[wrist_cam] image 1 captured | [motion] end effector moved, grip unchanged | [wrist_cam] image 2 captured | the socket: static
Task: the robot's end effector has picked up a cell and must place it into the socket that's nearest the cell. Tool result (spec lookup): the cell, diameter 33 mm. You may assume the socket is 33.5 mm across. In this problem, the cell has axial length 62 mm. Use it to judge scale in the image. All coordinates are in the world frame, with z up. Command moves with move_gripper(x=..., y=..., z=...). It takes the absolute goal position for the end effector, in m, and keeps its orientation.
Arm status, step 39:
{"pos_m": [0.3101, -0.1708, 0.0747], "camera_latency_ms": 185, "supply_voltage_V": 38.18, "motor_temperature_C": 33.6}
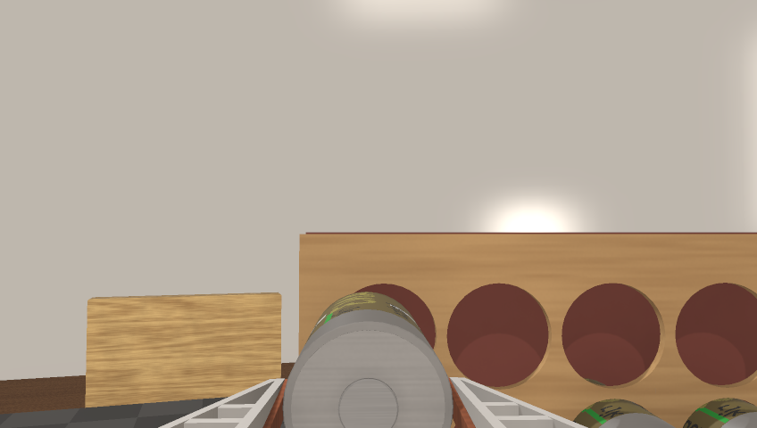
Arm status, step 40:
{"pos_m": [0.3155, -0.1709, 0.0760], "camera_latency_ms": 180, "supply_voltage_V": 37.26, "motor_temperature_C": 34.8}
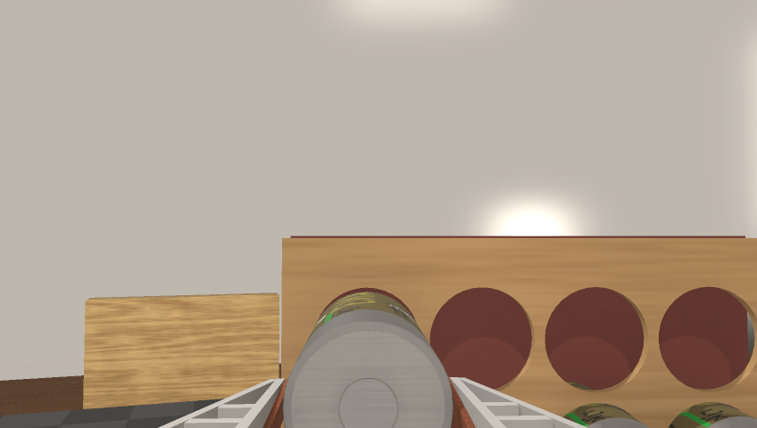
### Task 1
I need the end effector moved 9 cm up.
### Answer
move_gripper(x=0.3155, y=-0.1709, z=0.1660)

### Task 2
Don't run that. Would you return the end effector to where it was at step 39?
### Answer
move_gripper(x=0.3101, y=-0.1708, z=0.0747)
